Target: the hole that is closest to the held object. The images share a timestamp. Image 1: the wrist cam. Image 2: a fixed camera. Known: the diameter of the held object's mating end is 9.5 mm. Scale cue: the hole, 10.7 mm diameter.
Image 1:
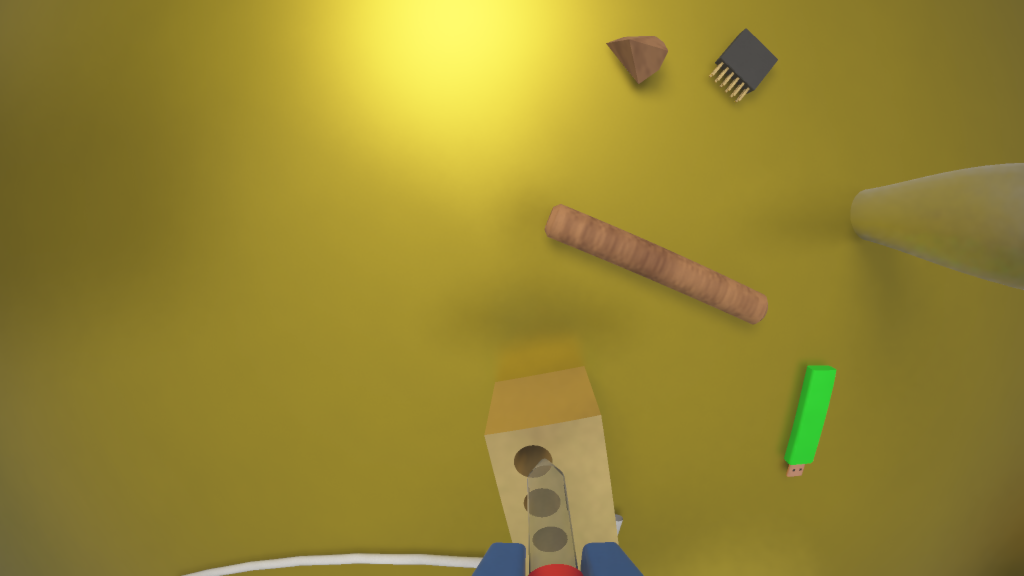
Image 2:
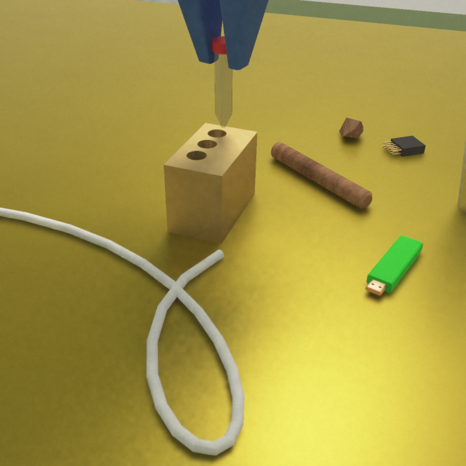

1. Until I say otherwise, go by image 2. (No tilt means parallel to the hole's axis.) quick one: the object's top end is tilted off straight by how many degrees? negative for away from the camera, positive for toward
+3°
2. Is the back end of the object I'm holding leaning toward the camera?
Yes.
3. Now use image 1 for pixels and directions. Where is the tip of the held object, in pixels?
(544, 462)
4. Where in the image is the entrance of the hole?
(533, 461)
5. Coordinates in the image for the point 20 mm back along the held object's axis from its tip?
(548, 508)
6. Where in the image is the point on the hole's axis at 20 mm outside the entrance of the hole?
(533, 502)
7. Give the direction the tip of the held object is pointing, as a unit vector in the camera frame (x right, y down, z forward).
[0.01, -0.21, 0.98]
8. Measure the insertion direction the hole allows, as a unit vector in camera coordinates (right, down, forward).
[0.04, -0.16, 0.99]
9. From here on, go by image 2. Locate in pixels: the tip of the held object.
(223, 126)
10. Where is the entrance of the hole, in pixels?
(217, 133)
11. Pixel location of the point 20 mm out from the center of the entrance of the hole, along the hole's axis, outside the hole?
(217, 99)
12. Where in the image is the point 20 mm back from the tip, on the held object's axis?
(223, 93)
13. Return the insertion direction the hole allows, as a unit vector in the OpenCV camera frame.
[-0.02, 0.82, 0.57]
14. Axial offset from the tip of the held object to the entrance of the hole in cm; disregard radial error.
0.39 cm
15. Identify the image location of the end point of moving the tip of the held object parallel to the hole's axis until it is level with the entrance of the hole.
(223, 133)
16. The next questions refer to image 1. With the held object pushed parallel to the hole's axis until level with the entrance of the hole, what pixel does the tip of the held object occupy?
(544, 455)
